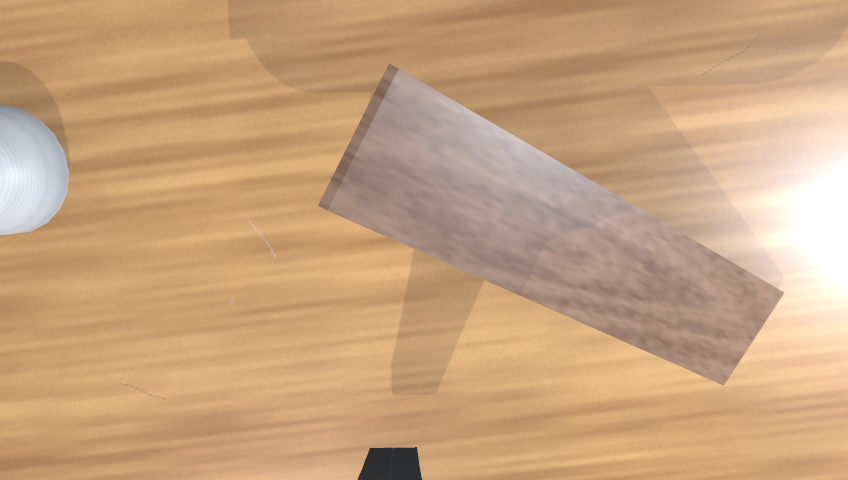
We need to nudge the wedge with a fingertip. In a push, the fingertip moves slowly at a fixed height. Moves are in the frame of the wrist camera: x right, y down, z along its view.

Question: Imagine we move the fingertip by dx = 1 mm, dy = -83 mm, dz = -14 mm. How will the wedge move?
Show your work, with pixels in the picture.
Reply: The push goes from [394, 459] to [394, 131].
In the picture, it goes mostly up.
The center of mass is at [519, 217].
The push's line passes left of the center of mass.
Pushing up, left of the center of mass, turns it clockwise.
Answer: It slides, and turns clockwise by about 25° (seen from above).
